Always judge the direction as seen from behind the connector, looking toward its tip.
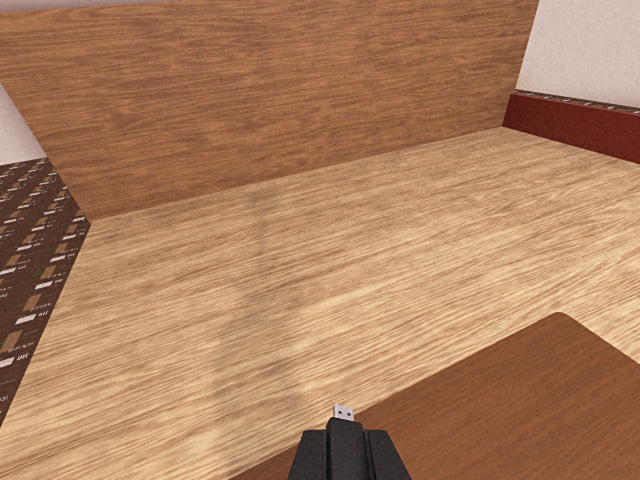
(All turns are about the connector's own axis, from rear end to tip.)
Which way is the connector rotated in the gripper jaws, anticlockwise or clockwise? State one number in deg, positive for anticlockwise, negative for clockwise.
-17.6

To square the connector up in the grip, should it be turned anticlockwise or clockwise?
Anticlockwise
